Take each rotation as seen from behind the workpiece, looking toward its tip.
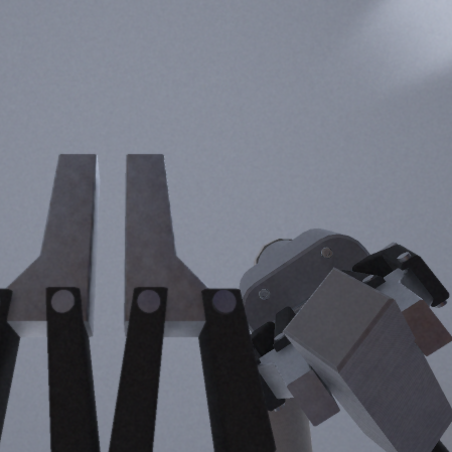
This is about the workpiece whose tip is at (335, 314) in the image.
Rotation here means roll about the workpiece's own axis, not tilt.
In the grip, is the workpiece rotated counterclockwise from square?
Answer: No
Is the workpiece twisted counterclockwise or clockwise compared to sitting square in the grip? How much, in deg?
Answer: Clockwise, 20°
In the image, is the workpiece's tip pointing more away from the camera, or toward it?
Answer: Toward
